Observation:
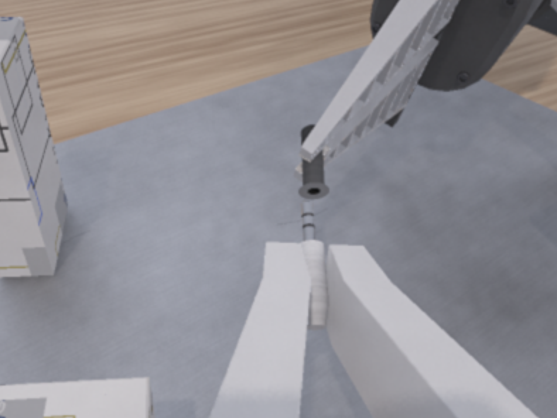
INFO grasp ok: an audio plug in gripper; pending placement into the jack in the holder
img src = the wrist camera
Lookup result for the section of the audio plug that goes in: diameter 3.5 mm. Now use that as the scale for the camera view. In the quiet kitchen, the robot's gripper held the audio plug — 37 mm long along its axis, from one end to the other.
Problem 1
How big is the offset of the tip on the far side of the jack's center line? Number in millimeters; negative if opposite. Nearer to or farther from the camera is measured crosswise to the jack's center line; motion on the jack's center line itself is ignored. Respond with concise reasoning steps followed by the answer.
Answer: Tip at [306, 202], jack at [313, 191]
Gap along the axis ≈ 7.8 mm
Pushed straight in, it lands at [305, 179]
Its miss has a component of 12.1 px closer to the camera
Scale that way ≈ 1.84 px/mm
Offset = 12.1 / 1.84 = 6.6 mm
So: -6.6
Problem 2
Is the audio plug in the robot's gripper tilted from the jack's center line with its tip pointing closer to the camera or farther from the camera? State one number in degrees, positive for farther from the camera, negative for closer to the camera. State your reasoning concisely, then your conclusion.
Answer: If it were straight, the audio plug would be seen about 59° from end-on
It's seen about 60° from end-on
Its back end leans 60 - 59 = 1° farther from the camera, so its tip points closer to the camera
So: -1
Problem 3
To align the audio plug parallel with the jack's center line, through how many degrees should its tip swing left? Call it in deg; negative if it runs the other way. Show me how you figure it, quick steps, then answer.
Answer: Tip at [306, 202]
30 mm back along its center line: [314, 300]
If it were straight, that would be at [310, 300]
The difference has a component of 3.7 px right
At about 3.83 px/mm, that's 3.7 / 3.83 = 1.0 mm
Its back end leans asin(1.0 / 30) = 2° that way, so its tip points left
So: -2
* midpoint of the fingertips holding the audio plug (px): [310, 276]
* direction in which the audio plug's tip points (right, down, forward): [-0.01, -0.92, 0.39]
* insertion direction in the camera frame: [0.03, -0.92, 0.39]
